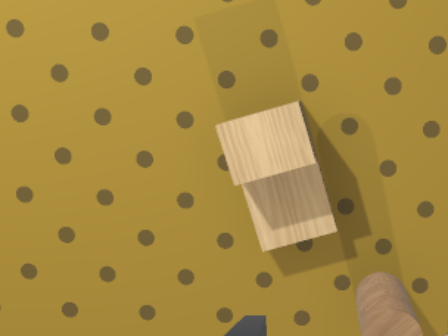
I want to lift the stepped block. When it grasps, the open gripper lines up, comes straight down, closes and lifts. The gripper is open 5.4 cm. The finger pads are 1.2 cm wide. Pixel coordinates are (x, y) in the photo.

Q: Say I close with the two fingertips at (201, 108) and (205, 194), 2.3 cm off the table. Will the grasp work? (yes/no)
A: no
